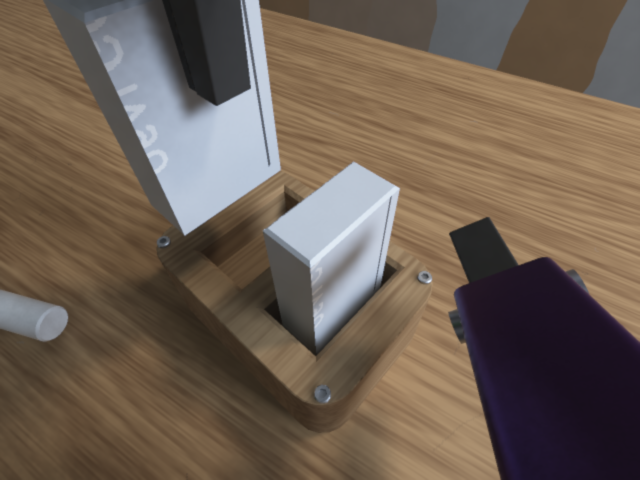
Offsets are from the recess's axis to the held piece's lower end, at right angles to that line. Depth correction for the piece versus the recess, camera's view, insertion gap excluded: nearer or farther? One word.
farther

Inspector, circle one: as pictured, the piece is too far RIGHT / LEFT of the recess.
Left

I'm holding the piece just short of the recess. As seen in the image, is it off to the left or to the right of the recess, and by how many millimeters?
To the left, 10.8 mm
